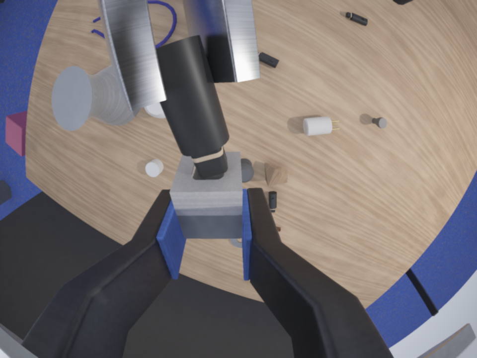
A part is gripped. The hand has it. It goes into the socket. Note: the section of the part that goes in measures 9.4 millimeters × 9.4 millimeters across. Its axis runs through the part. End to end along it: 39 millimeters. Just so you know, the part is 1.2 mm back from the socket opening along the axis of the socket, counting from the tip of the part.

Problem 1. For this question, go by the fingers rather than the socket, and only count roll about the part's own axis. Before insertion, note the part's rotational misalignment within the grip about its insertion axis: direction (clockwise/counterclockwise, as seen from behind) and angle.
Clockwise, 29.3°
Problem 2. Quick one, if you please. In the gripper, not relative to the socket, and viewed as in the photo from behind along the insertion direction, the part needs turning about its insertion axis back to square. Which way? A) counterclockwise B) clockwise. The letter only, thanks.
A
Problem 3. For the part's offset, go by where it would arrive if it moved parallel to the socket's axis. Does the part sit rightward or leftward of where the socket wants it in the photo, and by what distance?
Rightward, 1.8 mm
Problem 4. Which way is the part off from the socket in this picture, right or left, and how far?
Right, 1.8 mm
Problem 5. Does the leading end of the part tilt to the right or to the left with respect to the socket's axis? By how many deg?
right, 12.5 degrees
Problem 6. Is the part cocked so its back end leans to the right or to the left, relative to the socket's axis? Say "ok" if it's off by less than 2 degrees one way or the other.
left
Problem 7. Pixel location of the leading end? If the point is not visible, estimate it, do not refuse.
(213, 167)
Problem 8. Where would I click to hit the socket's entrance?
(208, 169)
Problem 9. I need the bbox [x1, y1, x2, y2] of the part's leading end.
[200, 156, 228, 179]
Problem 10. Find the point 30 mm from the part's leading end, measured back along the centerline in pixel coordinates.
(181, 77)
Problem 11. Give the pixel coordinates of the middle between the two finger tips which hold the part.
(186, 89)
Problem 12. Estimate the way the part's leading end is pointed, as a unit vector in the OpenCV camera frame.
[0.23, 0.75, 0.62]
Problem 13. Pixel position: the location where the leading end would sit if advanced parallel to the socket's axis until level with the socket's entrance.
(214, 170)
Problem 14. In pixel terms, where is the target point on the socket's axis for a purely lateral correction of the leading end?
(208, 166)
